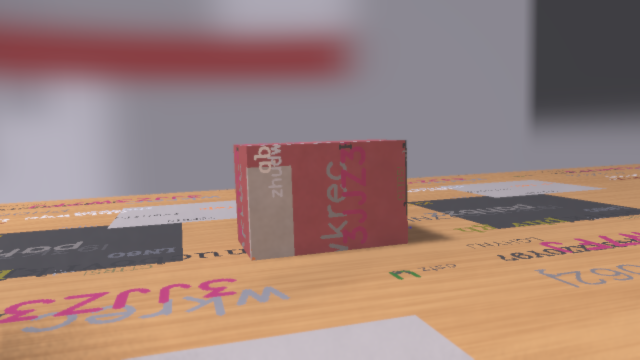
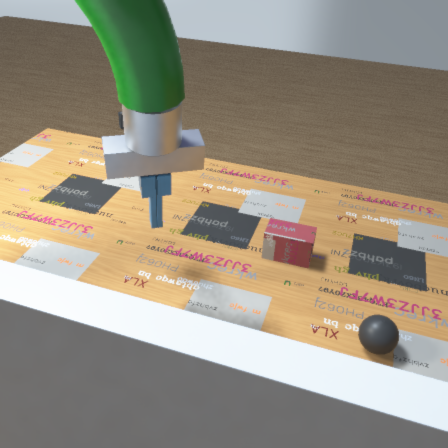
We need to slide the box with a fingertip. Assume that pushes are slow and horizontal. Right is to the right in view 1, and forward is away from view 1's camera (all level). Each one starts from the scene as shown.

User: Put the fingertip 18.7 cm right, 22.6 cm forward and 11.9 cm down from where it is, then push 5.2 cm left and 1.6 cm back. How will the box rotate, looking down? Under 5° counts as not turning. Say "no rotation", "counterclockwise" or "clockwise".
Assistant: no rotation

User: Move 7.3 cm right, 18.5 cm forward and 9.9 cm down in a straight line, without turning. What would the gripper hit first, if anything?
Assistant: The box

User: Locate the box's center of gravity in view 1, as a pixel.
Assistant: (318, 192)

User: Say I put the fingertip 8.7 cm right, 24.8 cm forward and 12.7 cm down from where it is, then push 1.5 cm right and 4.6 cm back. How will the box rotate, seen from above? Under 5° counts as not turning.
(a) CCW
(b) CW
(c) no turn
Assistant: a

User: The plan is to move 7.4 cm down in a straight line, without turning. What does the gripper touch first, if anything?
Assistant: Nothing

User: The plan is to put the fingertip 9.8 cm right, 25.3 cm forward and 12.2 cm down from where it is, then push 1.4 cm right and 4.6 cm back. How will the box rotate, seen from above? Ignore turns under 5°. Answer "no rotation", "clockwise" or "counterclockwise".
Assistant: no rotation

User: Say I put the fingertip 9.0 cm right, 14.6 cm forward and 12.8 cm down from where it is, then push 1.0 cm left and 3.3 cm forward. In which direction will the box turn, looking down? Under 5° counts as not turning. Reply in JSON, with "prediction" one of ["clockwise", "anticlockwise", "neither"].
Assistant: {"prediction": "clockwise"}

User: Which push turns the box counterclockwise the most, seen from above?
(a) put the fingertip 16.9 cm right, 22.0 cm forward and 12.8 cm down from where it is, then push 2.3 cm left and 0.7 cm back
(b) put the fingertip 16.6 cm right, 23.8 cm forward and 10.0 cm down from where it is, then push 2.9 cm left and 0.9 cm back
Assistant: (b)
